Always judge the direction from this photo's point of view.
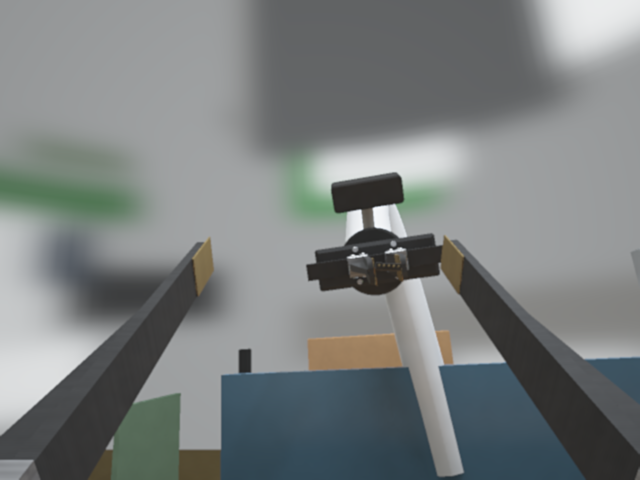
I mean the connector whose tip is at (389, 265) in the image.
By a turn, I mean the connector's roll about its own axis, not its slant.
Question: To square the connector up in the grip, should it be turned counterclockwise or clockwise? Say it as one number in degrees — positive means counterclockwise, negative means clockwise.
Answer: 11

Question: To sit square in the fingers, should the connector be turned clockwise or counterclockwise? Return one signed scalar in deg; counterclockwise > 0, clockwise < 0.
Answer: 11
